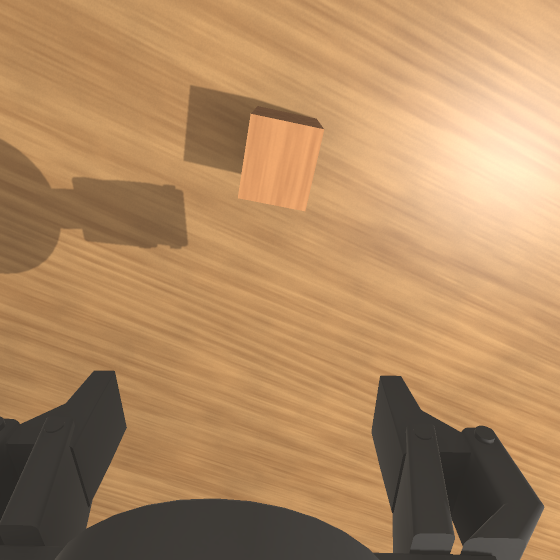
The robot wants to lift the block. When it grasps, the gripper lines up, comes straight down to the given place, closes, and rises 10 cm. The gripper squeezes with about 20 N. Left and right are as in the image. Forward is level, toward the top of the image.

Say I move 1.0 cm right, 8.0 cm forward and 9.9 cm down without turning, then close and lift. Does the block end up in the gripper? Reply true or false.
true

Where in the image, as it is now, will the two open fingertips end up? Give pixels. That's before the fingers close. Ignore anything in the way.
[191, 104] and [372, 107]

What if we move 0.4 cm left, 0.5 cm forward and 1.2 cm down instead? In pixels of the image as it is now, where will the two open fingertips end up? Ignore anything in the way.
[118, 365] and [357, 369]

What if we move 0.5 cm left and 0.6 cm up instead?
[96, 415] and [361, 419]

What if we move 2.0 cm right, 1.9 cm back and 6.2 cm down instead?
[217, 338] and [387, 341]

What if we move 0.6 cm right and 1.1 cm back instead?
[146, 426] and [391, 431]
